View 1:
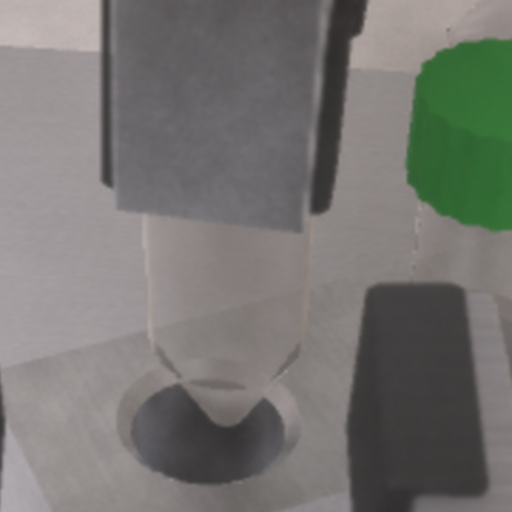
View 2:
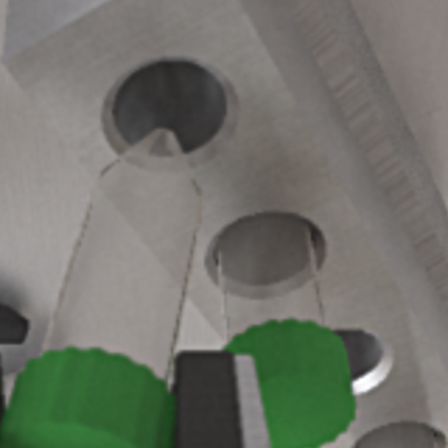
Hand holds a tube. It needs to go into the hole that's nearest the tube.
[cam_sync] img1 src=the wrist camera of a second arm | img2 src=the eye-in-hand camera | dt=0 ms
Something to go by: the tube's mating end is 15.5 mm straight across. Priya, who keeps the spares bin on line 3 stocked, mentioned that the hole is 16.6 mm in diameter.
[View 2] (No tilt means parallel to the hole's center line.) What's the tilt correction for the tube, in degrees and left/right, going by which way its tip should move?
11° left

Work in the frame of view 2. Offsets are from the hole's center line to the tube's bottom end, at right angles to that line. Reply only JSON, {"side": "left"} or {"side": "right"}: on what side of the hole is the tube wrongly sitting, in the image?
{"side": "left"}

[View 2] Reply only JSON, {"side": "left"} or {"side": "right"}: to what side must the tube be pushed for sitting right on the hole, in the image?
{"side": "right"}

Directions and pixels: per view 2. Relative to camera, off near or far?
Far
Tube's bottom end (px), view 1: [227, 411]
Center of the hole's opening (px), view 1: [208, 419]
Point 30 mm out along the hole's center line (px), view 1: [215, 188]
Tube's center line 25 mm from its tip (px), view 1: [227, 253]
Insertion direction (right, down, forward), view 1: [-0.01, 0.74, 0.67]
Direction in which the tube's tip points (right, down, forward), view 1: [0.02, 0.60, 0.80]
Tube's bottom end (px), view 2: [162, 139]
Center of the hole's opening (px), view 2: [170, 117]
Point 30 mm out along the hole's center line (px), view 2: [180, 263]
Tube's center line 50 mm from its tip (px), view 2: [95, 408]
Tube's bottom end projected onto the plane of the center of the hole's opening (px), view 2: [161, 129]
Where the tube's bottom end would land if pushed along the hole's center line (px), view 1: [226, 428]
